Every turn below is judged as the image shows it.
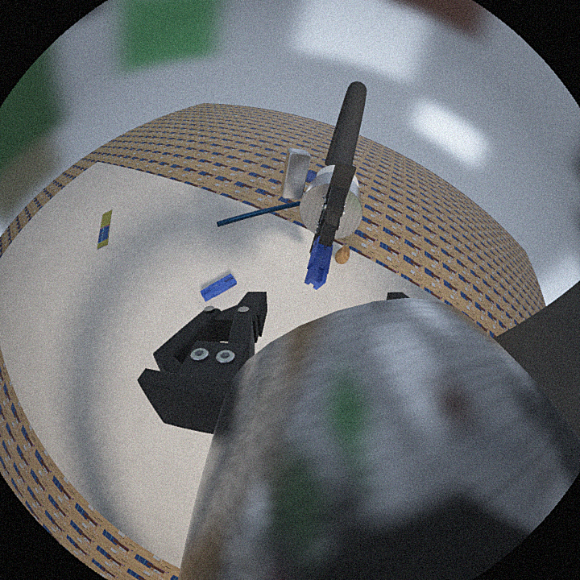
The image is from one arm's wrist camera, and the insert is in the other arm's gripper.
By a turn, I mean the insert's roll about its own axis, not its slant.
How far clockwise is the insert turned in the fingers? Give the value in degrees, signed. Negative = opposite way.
21
